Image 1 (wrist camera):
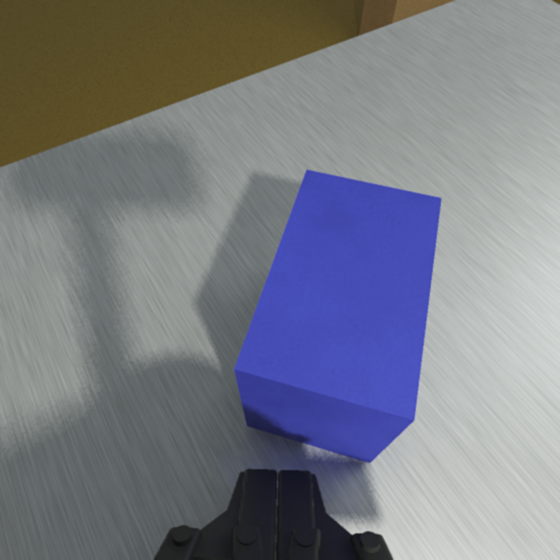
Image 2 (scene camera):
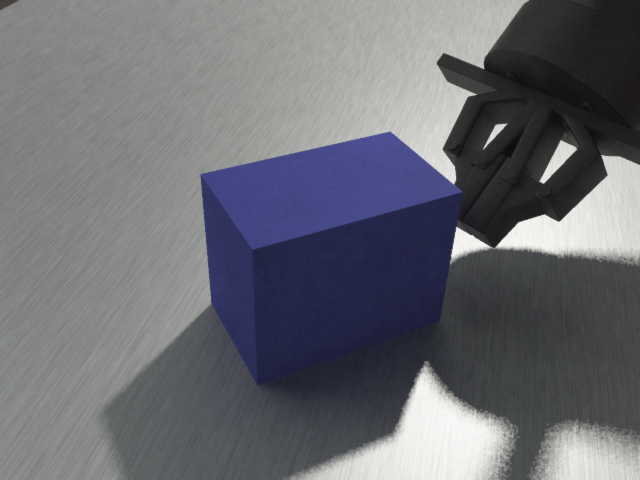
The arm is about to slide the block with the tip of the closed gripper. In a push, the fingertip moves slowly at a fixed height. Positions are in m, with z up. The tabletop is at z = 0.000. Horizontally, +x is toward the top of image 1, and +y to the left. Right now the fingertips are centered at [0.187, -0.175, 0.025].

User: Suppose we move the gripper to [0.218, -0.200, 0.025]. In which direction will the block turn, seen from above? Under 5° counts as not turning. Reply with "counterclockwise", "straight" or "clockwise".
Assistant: counterclockwise

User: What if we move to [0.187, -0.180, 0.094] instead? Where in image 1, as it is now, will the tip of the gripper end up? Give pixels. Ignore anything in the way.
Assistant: [311, 442]

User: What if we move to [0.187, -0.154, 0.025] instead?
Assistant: [206, 493]
